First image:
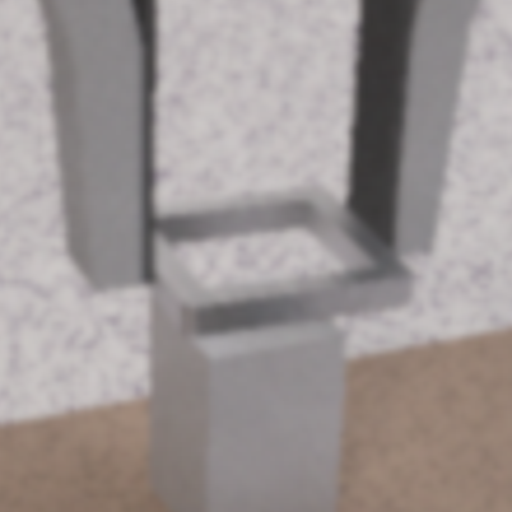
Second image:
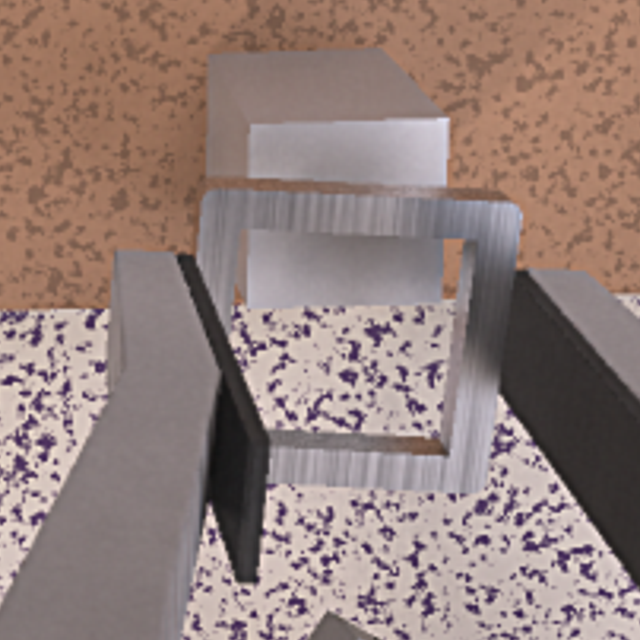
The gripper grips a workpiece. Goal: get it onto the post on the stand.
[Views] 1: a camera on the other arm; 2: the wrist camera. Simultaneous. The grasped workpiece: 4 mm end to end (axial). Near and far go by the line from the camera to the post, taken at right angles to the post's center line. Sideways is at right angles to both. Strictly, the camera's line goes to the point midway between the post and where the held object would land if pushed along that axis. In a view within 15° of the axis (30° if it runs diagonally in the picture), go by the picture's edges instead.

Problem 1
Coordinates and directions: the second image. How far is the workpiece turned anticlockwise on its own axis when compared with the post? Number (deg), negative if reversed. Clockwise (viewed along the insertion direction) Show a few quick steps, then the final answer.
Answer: Across its leading end, its midline runs from (184, 319) to (492, 335)
Matched to the post, that would run from (183, 330) to (493, 324)
So it's rolled about 4° clockwise
Answer: -4
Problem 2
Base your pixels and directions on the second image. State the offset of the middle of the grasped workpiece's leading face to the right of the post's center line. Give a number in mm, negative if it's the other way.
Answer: -6.0
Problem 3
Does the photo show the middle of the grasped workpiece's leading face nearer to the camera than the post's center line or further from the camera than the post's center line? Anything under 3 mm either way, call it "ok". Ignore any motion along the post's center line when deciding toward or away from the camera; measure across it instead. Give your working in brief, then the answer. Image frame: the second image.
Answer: The second image: leading end at (337, 327), post at (346, 215)
The first image: leading end at (258, 273), post at (247, 314)
Let g be the gap along the axis, d the offset away from the second image's camera, and s the offset to the right in the second image
s ≈ -6.0 mm
In the second image it looks 8.1 mm out along the axis: 0.37 g + 0.93 d + 0.04 s = 8.1
In the first image it looks 4.9 mm out along the axis: 0.9 g - 0.24 d + 0.36 s = 4.9
Solving: g = 9.3 mm, d = 5.3 mm
Answer: further
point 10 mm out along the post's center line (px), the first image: (250, 239)
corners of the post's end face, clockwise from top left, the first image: (149, 295), (280, 274), (347, 333), (210, 358)
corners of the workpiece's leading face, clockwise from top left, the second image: (197, 174), (511, 189), (473, 475), (172, 459)
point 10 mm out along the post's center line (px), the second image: (369, 250)
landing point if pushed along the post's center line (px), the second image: (317, 291)
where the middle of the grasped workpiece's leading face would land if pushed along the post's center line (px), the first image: (255, 343)
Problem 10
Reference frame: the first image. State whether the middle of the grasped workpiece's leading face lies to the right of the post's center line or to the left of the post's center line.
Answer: right
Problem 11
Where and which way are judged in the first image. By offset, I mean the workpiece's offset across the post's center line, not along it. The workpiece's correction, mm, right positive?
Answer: -1.1 mm
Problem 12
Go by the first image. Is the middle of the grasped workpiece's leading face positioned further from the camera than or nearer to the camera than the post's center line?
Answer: nearer
